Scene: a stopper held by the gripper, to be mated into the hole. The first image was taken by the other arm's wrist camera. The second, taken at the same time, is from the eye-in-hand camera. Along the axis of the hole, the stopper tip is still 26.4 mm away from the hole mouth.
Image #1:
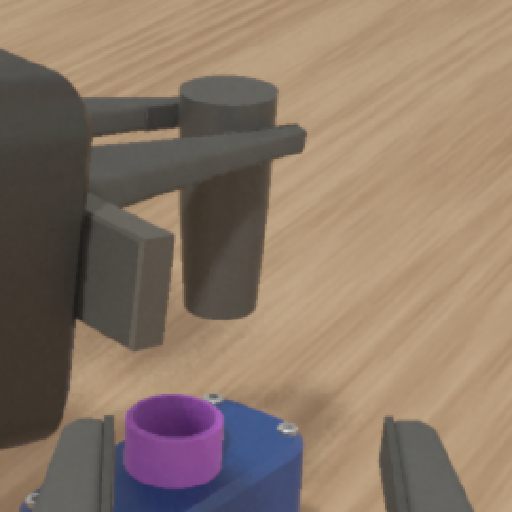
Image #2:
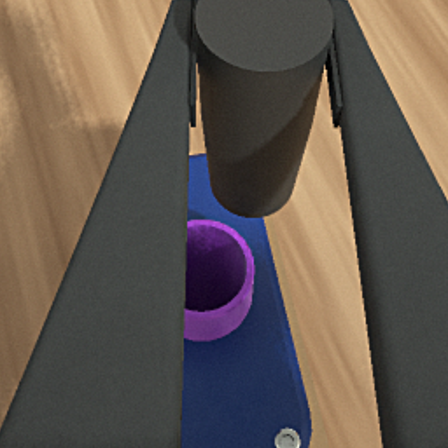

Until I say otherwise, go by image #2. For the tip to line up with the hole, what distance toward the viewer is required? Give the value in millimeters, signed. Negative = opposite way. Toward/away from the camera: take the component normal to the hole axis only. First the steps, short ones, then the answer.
Image #2: tip at (251, 179), hole at (201, 266)
Image #1: tip at (219, 304), hole at (174, 416)
Let g be the gap along the axis, d the offset away from image #2's camera, and s the offset to the right in image #2
s ≈ 8.2 mm
In image #2 it looks 13.5 mm out along the axis: 0.4 g + 0.91 d - 0.06 s = 13.5
In image #1 it looks 21.2 mm out along the axis: 0.88 g + 0.3 d - 0.38 s = 21.2
Solving: g = 26.3 mm, d = 3.8 mm
Final answer: 3.8

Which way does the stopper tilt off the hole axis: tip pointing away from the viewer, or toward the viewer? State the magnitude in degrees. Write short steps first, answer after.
If it were straight, the stopper would be seen about 29° from end-on
It's seen about 29° from end-on
Its back end leans 29 - 29 = 0°
Final answer: 0°

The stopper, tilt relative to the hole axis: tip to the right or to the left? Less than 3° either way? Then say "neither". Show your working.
Tip at (251, 179)
30 mm back along its center line: (260, 69)
If it were straight, that would be at (260, 69)
The difference has a component of 0.1 px to the left
At about 7.4 px/mm, that's 0.1 / 7.4 = 0.0 mm
Its back end leans asin(0.0 / 30) = 0° that way
Final answer: neither

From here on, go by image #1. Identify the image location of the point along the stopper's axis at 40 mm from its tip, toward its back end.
(228, 97)

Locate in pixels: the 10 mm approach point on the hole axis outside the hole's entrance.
(175, 371)

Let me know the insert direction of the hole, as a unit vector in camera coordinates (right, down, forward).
[-0.02, 0.86, 0.50]

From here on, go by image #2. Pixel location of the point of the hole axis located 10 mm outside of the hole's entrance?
(201, 243)

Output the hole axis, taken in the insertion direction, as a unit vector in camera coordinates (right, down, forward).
[0.00, 0.65, 0.76]

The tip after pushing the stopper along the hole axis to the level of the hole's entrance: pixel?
(246, 249)

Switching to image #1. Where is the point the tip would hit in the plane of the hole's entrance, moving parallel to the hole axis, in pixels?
(214, 427)

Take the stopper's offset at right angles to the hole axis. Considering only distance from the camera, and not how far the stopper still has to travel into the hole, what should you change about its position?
Move it farther from the camera

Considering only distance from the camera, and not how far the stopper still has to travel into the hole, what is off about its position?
It is too close to the camera
